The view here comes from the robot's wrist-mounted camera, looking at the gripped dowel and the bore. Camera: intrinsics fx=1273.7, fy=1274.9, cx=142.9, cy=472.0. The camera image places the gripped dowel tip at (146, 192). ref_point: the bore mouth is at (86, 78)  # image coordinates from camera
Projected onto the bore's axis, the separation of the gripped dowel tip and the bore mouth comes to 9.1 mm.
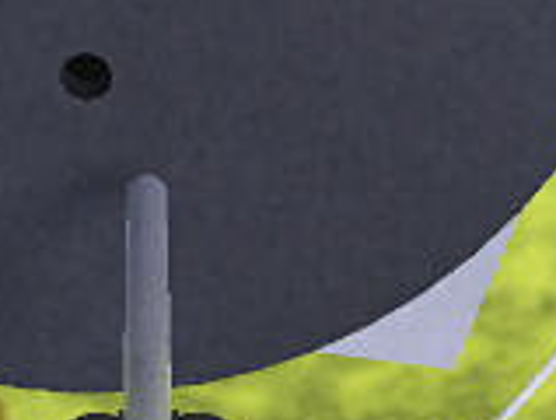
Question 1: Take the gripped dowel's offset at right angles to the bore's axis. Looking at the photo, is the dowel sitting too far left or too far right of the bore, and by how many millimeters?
Too far right, 8 mm
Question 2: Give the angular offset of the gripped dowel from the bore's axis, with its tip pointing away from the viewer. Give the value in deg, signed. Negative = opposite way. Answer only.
0.0
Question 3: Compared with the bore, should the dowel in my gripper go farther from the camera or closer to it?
It should go closer to the camera.
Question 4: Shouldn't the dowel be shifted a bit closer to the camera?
Yes
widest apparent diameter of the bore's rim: 50 px
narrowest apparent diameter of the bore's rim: 46 px
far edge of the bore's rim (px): (86, 101)
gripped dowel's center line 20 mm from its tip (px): (147, 282)
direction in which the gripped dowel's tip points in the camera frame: [0.00, -0.69, 0.72]
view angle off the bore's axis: 26.8°
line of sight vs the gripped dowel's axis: 31.5°
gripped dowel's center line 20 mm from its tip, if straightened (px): (147, 282)
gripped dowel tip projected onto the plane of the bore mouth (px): (146, 156)
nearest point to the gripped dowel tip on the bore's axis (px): (84, 112)
